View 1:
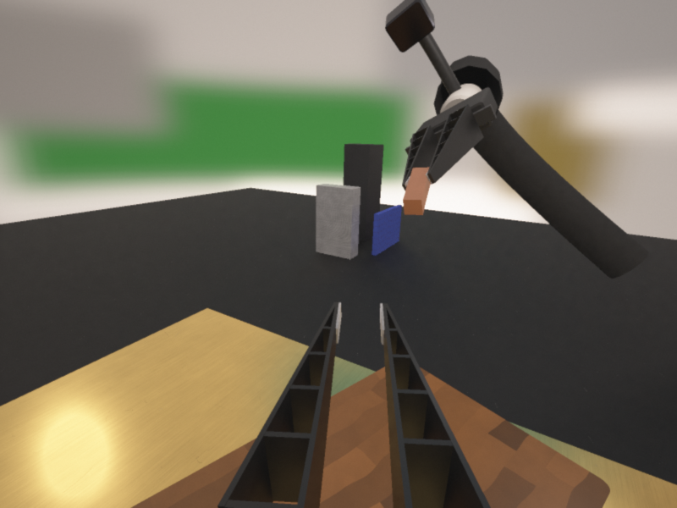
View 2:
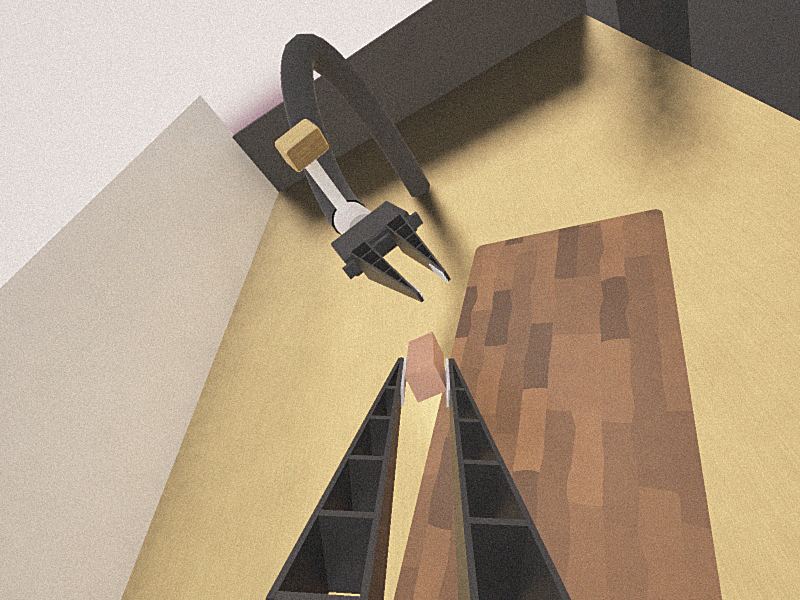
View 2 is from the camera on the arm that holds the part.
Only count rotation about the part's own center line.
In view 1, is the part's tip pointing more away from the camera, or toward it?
Toward
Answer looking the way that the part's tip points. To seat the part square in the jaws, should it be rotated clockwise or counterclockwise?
Clockwise
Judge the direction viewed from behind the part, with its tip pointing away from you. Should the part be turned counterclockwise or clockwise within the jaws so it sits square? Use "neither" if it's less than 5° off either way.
Clockwise
